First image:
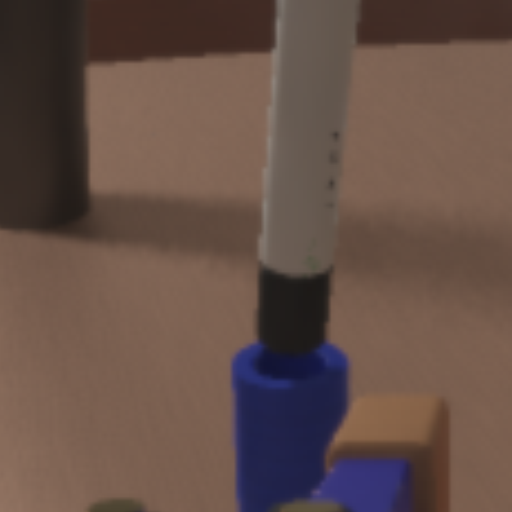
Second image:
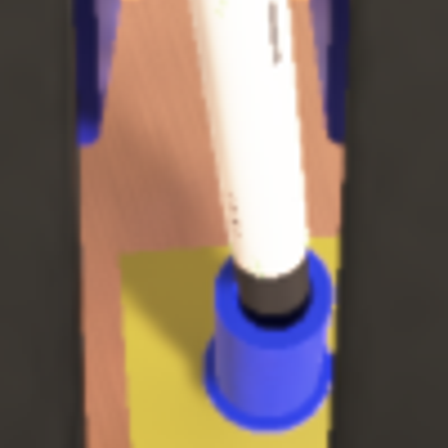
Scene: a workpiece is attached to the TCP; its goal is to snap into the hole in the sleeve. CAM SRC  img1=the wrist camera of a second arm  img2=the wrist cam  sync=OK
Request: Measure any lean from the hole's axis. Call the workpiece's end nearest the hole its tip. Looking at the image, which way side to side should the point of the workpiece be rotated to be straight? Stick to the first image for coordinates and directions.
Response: Right
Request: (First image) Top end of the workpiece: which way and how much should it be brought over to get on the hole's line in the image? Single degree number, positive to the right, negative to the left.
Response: -4°
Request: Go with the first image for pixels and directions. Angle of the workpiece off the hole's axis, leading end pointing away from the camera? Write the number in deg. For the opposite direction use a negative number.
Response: +7
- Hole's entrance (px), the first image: (290, 362)
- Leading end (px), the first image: (291, 341)
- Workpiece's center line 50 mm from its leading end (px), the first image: (318, 3)
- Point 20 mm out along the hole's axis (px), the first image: (289, 230)
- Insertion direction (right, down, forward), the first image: [-0.07, 0.87, 0.49]
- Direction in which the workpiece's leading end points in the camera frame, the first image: [-0.15, 0.80, 0.57]
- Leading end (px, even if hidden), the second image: (273, 284)
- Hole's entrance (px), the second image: (273, 293)
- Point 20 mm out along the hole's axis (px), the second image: (278, 244)
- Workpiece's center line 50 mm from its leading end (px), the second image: (250, 97)
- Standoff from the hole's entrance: 3.4 mm
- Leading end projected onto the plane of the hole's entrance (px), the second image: (272, 292)
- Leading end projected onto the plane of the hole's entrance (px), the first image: (291, 362)
